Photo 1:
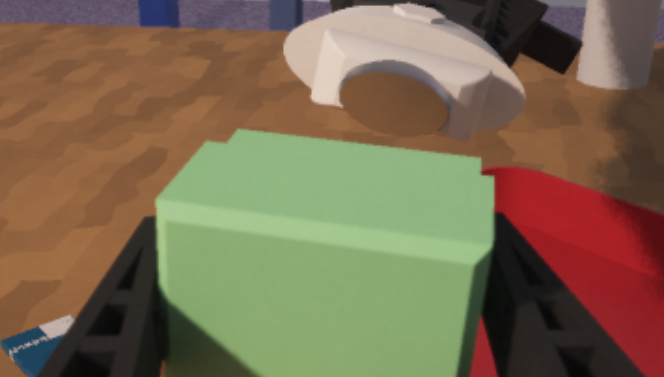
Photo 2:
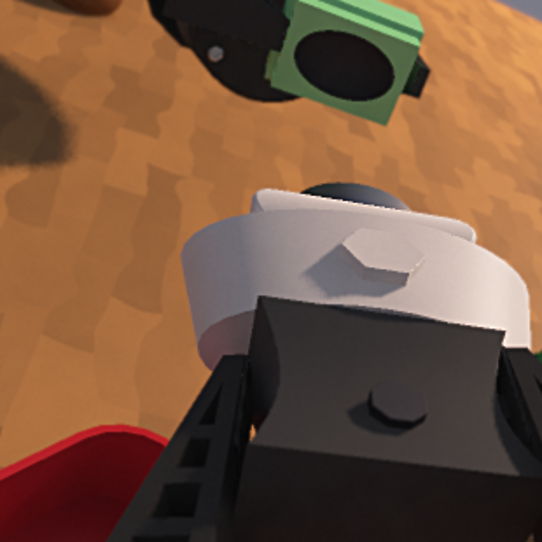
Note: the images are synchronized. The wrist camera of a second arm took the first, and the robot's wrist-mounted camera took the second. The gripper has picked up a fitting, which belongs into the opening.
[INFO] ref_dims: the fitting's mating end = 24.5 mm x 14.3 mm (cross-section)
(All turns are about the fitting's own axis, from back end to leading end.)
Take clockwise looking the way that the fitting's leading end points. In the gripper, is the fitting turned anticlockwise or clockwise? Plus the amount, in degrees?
13.0° clockwise

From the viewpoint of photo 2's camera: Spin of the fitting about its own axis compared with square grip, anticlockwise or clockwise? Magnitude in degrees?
13.0° clockwise
